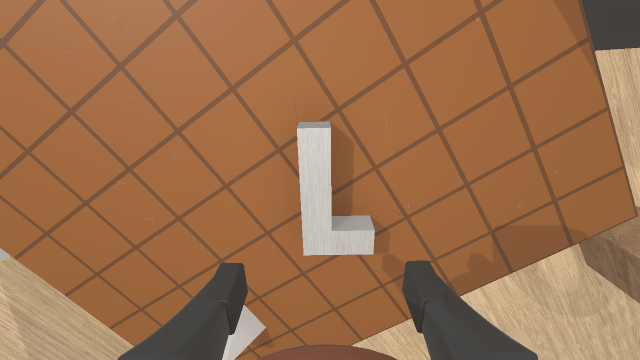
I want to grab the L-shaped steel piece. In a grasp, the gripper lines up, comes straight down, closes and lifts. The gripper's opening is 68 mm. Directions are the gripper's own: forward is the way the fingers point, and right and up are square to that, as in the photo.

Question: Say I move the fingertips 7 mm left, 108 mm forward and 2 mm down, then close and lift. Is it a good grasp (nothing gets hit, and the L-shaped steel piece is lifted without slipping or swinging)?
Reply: Yes.

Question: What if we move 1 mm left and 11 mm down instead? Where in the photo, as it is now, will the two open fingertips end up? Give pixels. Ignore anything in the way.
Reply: (246, 296) and (398, 295)

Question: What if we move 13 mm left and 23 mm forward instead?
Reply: (231, 246) and (364, 245)

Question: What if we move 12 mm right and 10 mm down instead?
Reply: (275, 296) and (428, 294)

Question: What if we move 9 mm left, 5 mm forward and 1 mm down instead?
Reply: (229, 272) and (379, 270)

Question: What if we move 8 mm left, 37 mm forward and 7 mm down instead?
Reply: (251, 242) and (370, 241)

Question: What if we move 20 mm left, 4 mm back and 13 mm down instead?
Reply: (202, 308) and (357, 306)
